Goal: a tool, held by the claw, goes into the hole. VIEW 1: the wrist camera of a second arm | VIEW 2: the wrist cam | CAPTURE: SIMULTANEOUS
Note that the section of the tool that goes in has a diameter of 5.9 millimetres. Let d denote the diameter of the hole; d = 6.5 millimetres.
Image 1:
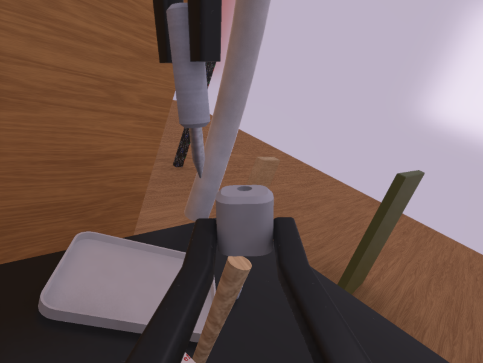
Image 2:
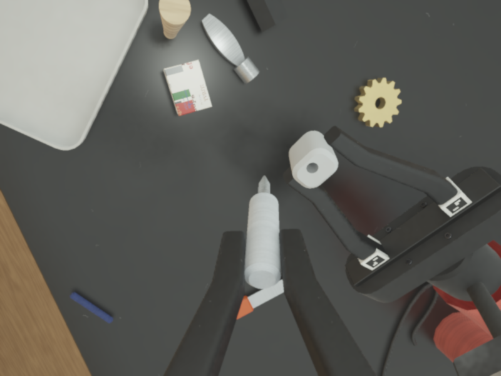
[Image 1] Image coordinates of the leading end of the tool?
[200, 177]
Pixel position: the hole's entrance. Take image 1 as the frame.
[244, 188]
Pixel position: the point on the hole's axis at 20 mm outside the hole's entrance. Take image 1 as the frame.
[243, 142]
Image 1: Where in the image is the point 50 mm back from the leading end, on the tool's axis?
[189, 65]
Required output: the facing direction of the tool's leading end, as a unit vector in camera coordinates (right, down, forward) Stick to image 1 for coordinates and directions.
[0.06, 0.95, 0.30]
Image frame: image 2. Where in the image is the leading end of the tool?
[264, 176]
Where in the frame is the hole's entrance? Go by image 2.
[312, 168]
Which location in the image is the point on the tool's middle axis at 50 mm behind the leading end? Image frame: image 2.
[263, 237]
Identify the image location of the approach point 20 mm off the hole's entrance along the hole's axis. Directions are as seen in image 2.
[318, 187]
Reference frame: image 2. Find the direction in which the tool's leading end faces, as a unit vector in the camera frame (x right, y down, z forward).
[0.04, -0.55, 0.83]
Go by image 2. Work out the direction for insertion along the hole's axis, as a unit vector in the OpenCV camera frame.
[0.01, -0.53, 0.85]
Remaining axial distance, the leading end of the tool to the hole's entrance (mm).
0 mm
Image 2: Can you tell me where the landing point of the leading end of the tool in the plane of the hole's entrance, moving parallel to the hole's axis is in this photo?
[264, 175]
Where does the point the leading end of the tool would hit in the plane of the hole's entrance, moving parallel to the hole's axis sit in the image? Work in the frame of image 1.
[200, 178]
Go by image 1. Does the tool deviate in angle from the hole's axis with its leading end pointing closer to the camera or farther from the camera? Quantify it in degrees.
closer, 0.6 deg
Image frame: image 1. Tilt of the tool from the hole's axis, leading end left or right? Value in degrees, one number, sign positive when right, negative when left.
2.6
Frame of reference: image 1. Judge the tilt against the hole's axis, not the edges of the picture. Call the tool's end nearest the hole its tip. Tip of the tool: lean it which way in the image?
Left
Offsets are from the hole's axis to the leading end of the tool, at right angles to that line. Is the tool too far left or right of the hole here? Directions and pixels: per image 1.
left
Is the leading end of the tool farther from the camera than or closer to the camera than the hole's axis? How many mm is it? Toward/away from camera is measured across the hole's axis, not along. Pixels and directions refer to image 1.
farther, 17 mm
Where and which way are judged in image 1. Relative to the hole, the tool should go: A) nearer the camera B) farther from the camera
A
